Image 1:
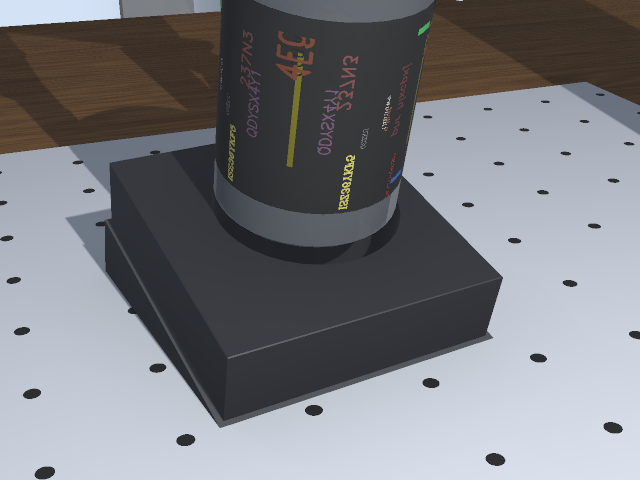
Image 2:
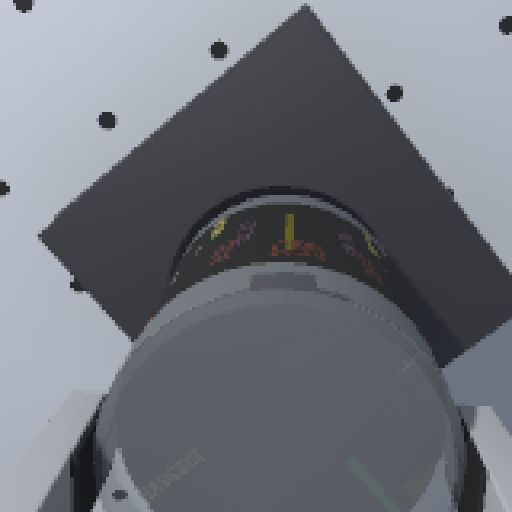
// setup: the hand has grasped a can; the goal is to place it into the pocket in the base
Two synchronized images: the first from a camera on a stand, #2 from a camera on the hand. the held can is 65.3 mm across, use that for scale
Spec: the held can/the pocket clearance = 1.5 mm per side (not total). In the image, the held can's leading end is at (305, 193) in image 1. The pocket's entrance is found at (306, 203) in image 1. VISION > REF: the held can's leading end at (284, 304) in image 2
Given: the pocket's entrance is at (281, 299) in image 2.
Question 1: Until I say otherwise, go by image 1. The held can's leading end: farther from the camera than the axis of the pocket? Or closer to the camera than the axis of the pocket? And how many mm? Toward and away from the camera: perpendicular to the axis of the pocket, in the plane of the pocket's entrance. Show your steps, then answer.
Image 1: leading end at (305, 193), pocket at (306, 203)
Image 2: leading end at (284, 304), pocket at (281, 299)
Let g be the gap along the axis, d the offset away from image 1's camera, and s the offset to the right in image 1
s ≈ -1.1 mm
In image 1 it looks 3.5 mm out along the axis: 0.81 g + 0.58 d = 3.5
In image 2 it looks 1.3 mm out along the axis: 0.28 g + 0.94 d + 0.17 s = 1.3
Solving: g = 4.1 mm, d = 0.4 mm
Final answer: 0.4 mm farther

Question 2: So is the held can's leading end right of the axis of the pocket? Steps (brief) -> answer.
Leading end at (305, 193), pocket at (306, 203)
Gap along the axis ≈ 4.1 mm
Pushed straight in, it lands at (303, 202)
Its miss has a component of 3.0 px left
Scale that way ≈ 2.78 px/mm
Offset = 3.0 / 2.78 = 1.1 mm
Final answer: no
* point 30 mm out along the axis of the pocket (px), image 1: (315, 132)
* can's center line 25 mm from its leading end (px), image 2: (283, 331)
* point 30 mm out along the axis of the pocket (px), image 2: (279, 331)
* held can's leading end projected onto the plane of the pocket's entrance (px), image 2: (285, 300)

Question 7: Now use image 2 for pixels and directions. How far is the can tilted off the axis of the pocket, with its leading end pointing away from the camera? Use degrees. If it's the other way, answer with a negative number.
0

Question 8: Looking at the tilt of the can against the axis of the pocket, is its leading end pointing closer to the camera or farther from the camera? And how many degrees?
0°
